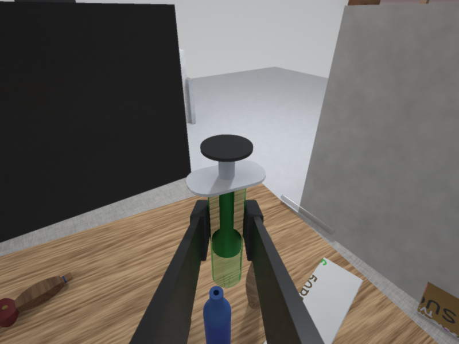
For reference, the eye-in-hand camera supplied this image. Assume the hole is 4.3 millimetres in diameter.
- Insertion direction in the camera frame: [0.00, 0.83, 0.56]
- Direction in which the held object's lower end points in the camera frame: [0.00, 0.83, 0.56]
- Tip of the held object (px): (226, 286)
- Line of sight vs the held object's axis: 31°
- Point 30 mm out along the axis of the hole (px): (215, 266)
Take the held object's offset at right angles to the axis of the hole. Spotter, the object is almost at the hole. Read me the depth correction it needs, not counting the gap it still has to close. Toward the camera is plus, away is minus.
-6.8 mm
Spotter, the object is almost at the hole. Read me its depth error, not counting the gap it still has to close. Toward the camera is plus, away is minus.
+6.8 mm
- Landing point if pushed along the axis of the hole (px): (226, 301)
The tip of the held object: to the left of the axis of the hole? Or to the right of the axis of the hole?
Right
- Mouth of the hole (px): (216, 292)
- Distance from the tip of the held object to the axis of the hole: 9.9 mm
